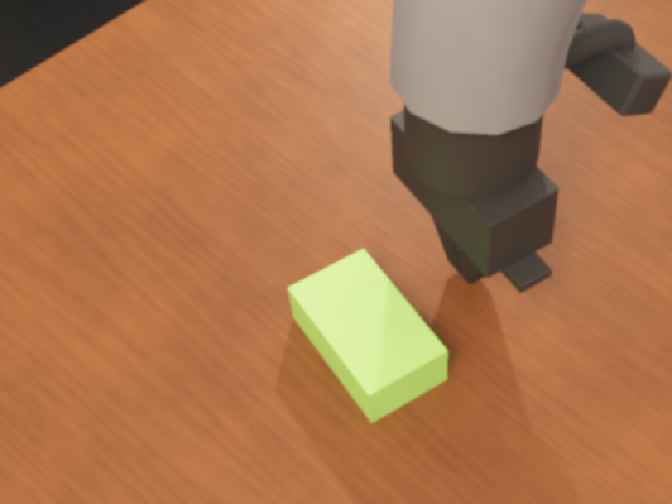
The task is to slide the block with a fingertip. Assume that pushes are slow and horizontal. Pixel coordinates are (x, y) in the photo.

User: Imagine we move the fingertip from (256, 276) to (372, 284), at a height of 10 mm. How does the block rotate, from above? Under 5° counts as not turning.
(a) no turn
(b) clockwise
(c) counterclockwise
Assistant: b

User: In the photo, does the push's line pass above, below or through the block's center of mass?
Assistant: Above it

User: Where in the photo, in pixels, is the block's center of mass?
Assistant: (367, 333)

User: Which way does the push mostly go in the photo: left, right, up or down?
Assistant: right
